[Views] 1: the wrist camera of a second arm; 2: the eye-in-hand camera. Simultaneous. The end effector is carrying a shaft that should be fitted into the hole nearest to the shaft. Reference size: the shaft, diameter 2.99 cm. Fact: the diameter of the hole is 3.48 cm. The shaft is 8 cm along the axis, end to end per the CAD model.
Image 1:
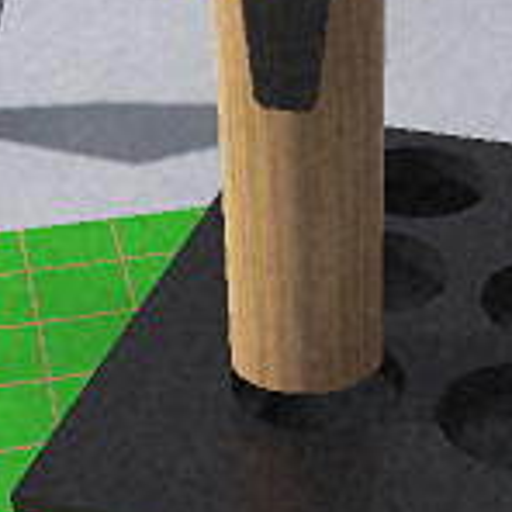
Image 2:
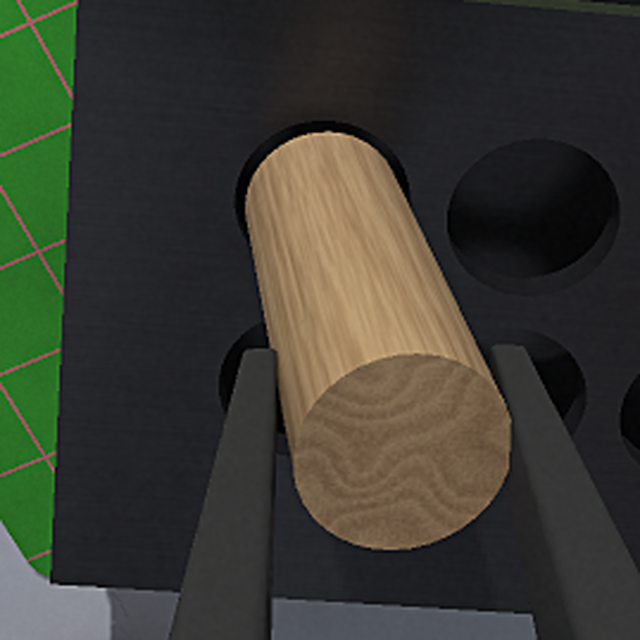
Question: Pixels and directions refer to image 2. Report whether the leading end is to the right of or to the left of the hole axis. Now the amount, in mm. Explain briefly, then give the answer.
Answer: Leading end at [322, 204], hole at [322, 201]
Gap along the axis ≈ 5.3 mm
Pushed straight in, it lands at [322, 192]
Its miss has a component of 0.3 px to the left
Scale that way ≈ 5.07 px/mm
Offset = 0.3 / 5.07 = 0.1 mm
Answer: 0.1 mm left
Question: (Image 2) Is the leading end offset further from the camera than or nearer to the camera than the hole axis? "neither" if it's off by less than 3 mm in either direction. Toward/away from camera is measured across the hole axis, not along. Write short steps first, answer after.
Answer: Image 2: leading end at [322, 204], hole at [322, 201]
Image 1: leading end at [306, 356], hole at [317, 379]
Let g be the gap along the axis, d the offset away from image 2's camera, and s the offset to the right in image 2
s ≈ -0.1 mm
In image 2 it looks 0.4 mm out along the axis: 0.44 g + 0.9 d = 0.4
In image 1 it looks 4.5 mm out along the axis: 0.81 g - 0.1 d + 0.58 s = 4.5
Solving: g = 5.4 mm, d = -2.2 mm
Answer: neither
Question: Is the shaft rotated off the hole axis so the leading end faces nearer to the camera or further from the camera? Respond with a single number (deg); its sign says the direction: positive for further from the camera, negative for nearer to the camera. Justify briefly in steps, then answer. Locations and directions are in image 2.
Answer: Leading end at [322, 204]
50 mm back along its center line: [366, 337]
If it were straight, that would be at [327, 348]
The difference has a component of 8.4 px nearer to the camera
At about 5.62 px/mm, that's 8.4 / 5.62 = 1.5 mm
Its rear end leans asin(1.5 / 50) = 2° that way, so its leading end points further from the camera
Answer: 2
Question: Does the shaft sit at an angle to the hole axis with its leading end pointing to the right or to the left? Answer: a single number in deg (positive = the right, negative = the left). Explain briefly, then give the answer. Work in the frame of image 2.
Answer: Leading end at [322, 204]
50 mm back along its center line: [366, 337]
If it were straight, that would be at [327, 348]
The difference has a component of 39.4 px to the right
At about 6.43 px/mm, that's 39.4 / 6.43 = 6.1 mm
Its rear end leans asin(6.1 / 50) = 7° that way, so its leading end points to the left
Answer: -7
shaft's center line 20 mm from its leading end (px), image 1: [304, 263]
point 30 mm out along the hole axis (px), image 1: [316, 249]
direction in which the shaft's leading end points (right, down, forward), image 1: [0.01, 0.83, 0.56]
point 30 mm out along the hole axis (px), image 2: [325, 278]
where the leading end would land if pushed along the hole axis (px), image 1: [307, 378]
